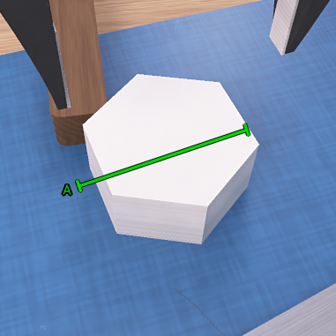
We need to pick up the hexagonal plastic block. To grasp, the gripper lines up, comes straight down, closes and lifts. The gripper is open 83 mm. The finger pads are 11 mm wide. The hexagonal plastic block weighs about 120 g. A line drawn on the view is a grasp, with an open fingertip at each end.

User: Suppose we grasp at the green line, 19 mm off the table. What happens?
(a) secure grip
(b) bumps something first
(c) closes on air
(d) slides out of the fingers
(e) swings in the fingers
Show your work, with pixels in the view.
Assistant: Open fingertips: [78, 186] and [246, 129]
Way in: clear.
The fingers overlap it by 15 mm from their tips.
Width at the pads: 66 mm
Once gripped, the pads press on it head-on.
Weight: about 120 g
Center of mass: [168, 157], 1 mm horizontally from the middle of where it's gripped
The pads can hold that.
Answer: a
